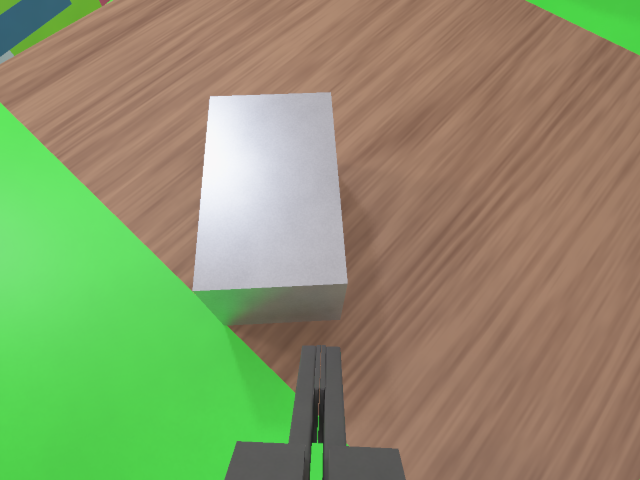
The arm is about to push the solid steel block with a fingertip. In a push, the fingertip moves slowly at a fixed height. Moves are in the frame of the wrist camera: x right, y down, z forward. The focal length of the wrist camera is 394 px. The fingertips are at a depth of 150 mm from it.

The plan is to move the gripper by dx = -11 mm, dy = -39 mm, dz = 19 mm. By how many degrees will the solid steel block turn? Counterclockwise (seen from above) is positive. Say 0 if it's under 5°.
0

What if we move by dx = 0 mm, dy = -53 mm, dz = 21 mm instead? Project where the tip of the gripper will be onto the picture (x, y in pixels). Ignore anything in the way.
(320, 229)

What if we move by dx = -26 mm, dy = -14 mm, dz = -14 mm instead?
(246, 340)
